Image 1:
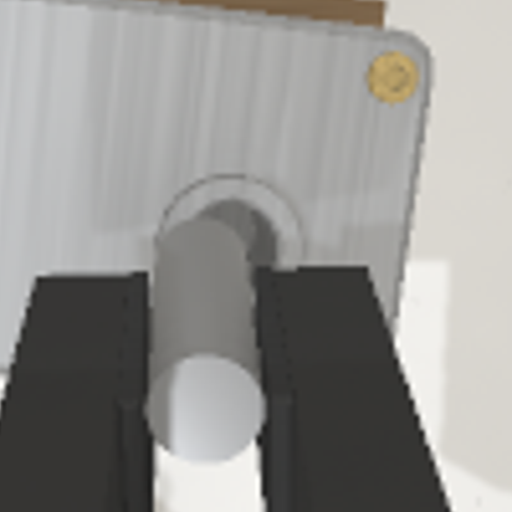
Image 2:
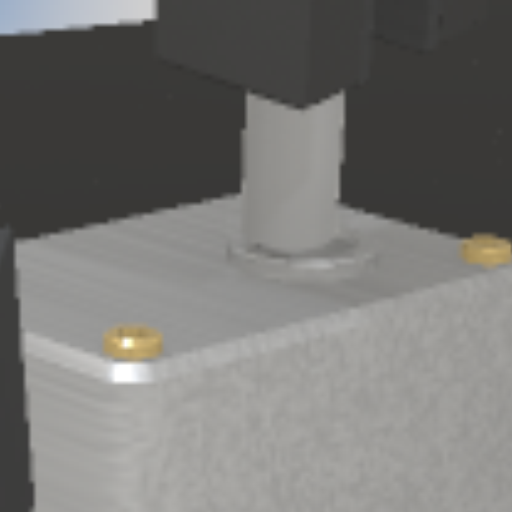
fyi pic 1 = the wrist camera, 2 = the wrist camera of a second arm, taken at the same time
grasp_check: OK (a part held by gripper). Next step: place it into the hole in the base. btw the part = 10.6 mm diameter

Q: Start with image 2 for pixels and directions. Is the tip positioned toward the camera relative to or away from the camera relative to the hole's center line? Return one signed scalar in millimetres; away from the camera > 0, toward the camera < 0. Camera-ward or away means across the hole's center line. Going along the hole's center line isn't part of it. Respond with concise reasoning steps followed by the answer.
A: Image 2: tip at [288, 228], hole at [303, 240]
Image 1: tip at [200, 261], hole at [231, 250]
Let g be the gap along the axis, d the offset away from image 2's camera, and s the offset to the right in image 2
s ≈ -1.8 mm
In image 2 it looks 1.2 mm out along the axis: 0.97 g + 0.26 d = 1.2
In image 1 it looks -3.4 mm across the axis (right is positive): 0.99 d - 0.12 s = -3.4
Solving: g = 2.2 mm, d = -3.7 mm
Final answer: -3.7

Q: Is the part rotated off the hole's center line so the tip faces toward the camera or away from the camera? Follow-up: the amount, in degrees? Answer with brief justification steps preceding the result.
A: If it were straight, the part would be seen about 75° from end-on
It's seen about 65° from end-on
Its back end leans 75 - 65 = 10° toward the camera, so its tip points away from the camera
Final answer: 10° away
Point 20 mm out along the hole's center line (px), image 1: [261, 281]
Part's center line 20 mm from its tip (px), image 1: [202, 319]
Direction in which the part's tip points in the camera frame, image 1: [0.00, -0.37, 0.93]
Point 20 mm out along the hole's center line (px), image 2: [309, 62]
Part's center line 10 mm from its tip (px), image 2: [293, 144]
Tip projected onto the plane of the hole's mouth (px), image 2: [287, 249]
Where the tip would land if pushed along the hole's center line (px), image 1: [198, 258]

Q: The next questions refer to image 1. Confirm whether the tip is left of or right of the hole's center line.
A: Left

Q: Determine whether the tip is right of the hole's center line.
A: No
